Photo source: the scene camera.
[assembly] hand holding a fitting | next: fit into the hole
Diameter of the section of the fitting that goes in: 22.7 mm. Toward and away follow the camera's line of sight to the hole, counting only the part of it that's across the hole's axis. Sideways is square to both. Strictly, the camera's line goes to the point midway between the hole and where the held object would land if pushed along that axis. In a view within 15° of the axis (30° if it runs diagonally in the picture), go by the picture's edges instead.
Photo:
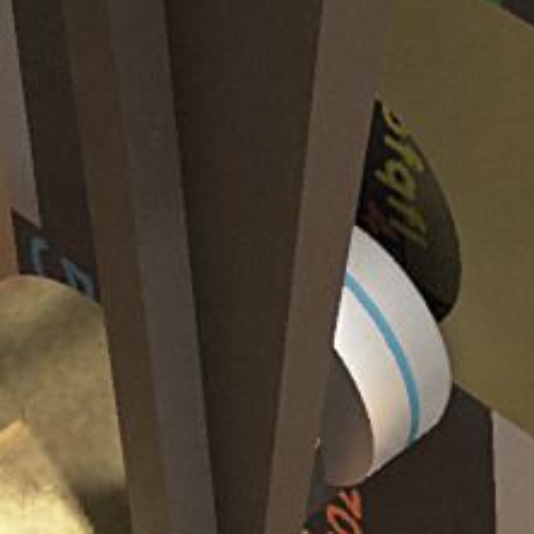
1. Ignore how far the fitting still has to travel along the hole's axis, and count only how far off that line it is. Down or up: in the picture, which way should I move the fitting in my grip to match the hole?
up
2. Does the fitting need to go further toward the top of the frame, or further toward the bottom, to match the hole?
Further toward the top
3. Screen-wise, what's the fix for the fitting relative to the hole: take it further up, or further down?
Take it further up on the screen.
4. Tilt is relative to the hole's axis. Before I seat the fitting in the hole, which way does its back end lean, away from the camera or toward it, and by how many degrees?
Away from the camera, by 2 degrees.
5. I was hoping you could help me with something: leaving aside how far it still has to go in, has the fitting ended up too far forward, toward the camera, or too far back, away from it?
back
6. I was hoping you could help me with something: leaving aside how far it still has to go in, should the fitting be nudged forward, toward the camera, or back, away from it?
forward
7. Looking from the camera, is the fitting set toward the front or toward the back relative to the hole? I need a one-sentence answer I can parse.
It is set toward the back.
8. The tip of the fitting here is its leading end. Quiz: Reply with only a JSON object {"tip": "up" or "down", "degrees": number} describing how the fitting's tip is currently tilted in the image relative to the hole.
{"tip": "up", "degrees": 3}
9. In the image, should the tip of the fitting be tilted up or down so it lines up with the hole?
down
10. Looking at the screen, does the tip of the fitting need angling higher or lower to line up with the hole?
Lower
